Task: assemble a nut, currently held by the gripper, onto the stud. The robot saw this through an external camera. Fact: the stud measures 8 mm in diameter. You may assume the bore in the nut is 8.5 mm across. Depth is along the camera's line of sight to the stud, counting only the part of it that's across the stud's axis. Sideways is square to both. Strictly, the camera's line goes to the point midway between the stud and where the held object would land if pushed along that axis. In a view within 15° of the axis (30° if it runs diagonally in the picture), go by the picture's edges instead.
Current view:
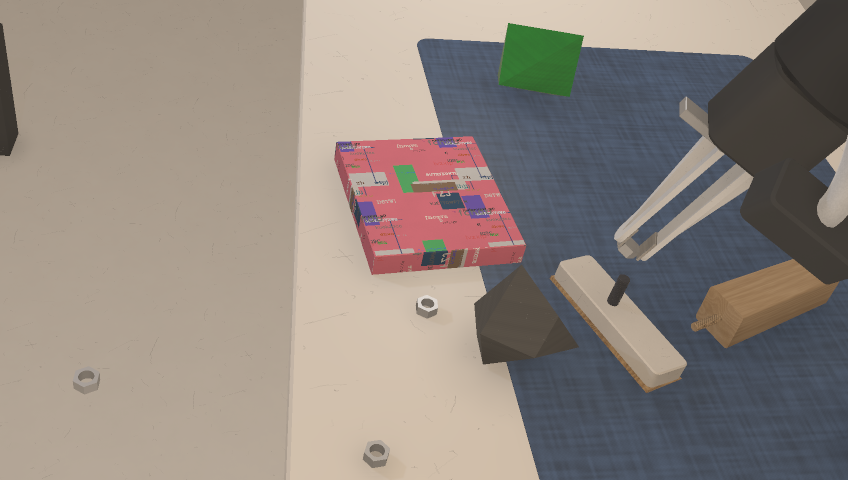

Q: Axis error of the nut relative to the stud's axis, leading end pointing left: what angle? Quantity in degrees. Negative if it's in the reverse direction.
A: 20.2

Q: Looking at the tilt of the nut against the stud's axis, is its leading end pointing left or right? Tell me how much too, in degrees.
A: left, 20.2 degrees

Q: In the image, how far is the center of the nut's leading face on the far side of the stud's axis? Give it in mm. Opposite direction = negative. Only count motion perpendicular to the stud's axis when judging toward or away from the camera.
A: 15.0
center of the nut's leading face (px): (624, 250)
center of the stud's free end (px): (624, 278)
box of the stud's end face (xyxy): [618, 274, 630, 282]
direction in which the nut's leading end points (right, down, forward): [-0.57, 0.60, 0.56]
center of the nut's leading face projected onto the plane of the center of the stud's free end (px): (619, 260)
